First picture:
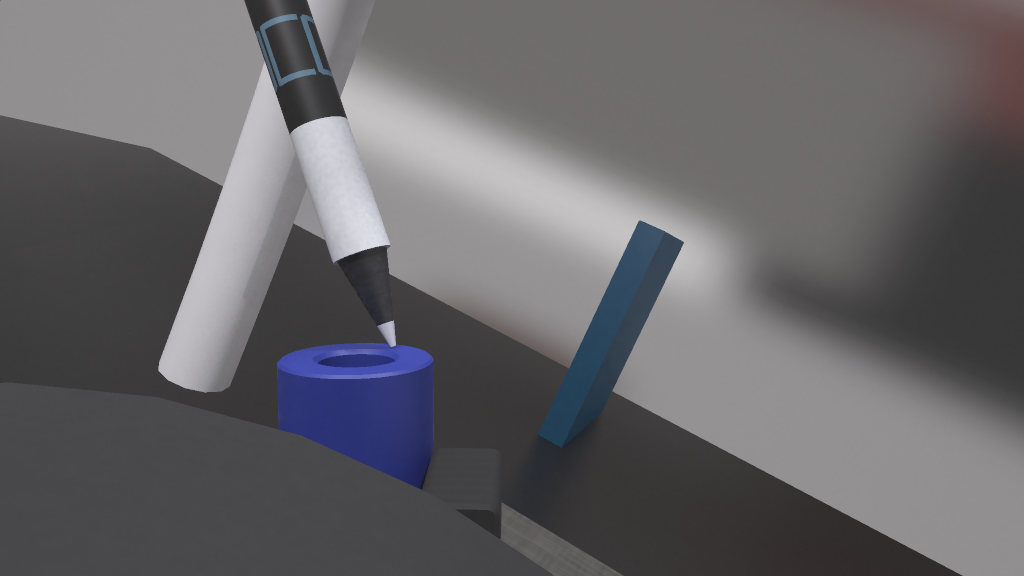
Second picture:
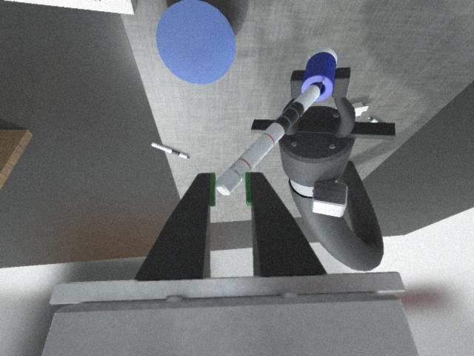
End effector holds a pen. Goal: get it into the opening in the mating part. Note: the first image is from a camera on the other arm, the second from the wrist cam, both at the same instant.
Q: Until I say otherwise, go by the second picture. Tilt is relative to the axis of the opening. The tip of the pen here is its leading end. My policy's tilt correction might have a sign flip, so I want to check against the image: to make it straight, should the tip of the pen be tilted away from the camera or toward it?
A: The tip should be tilted toward the camera.
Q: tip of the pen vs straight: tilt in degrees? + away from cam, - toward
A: +7°
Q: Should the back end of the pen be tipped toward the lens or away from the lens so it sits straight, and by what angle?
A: Away from the lens, 7°
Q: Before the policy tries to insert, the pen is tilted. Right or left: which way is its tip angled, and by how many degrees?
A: Right, 20 degrees
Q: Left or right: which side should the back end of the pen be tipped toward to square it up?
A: Right
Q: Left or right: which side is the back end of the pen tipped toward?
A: Left
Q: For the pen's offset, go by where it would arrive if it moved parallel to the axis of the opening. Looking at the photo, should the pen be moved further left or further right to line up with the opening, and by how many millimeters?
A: Further left, 3 mm
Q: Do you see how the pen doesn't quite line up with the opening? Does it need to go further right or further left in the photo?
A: It needs to go further left.
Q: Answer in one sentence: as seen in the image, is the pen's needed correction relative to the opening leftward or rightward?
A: Its needed correction is leftward.
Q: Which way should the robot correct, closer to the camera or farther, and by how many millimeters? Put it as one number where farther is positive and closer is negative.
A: +7 mm
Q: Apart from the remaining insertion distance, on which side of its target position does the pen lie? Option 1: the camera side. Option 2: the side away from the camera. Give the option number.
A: 1
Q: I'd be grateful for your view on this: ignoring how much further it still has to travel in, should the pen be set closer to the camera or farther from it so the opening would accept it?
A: farther
